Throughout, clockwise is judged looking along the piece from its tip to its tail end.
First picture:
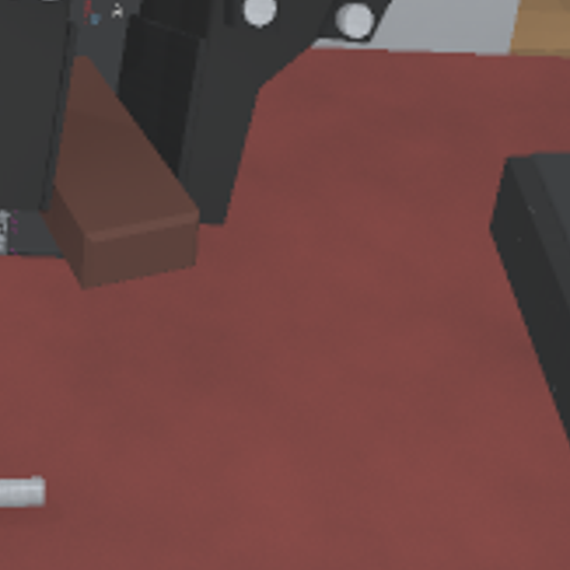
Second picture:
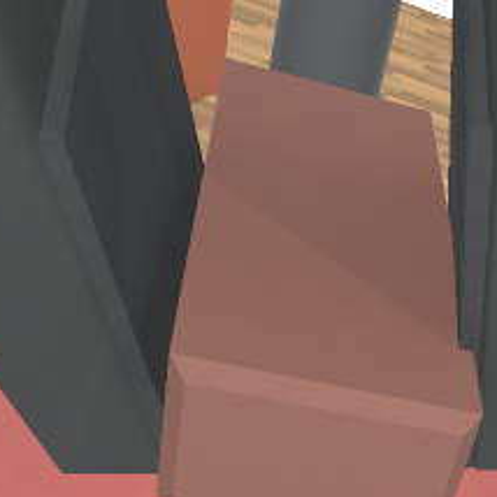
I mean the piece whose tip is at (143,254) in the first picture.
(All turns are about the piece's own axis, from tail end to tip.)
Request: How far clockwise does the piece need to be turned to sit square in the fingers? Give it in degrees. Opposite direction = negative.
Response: 15

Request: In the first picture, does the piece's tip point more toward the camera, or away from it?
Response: Toward

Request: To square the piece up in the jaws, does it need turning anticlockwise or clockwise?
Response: Clockwise

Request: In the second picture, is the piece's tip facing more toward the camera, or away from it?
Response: Away
